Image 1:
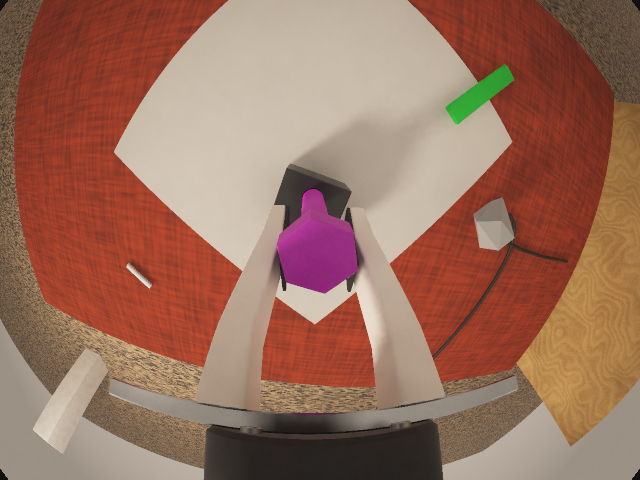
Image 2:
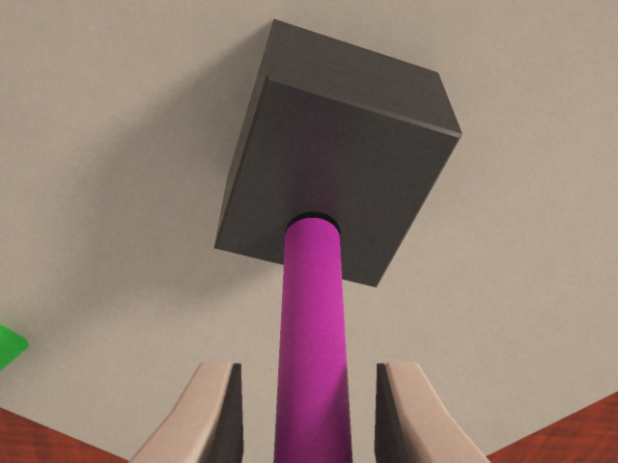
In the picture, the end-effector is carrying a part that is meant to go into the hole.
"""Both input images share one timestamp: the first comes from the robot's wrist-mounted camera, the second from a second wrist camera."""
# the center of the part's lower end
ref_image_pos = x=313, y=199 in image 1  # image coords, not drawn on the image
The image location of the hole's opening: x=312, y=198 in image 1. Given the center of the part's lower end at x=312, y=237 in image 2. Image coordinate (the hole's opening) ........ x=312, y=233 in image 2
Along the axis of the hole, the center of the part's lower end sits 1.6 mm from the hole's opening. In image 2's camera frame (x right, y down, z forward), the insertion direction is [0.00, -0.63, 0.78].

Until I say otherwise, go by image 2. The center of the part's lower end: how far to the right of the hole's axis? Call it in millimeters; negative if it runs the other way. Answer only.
-0.2

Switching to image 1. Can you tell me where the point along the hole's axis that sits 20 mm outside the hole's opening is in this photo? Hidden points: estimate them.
x=313, y=206

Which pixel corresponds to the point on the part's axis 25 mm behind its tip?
x=313, y=209

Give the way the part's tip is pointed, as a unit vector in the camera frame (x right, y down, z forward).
[-0.05, -0.39, 0.92]

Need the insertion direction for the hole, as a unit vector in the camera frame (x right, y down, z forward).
[-0.05, -0.39, 0.92]

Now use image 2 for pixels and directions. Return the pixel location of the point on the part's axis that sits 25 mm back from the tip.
x=312, y=309

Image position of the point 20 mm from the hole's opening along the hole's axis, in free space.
x=313, y=288

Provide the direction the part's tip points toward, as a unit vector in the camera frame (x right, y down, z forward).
[0.00, -0.63, 0.78]

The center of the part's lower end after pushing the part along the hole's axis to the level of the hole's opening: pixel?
x=312, y=233

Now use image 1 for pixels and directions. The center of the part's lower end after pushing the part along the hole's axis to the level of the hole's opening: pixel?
x=313, y=198
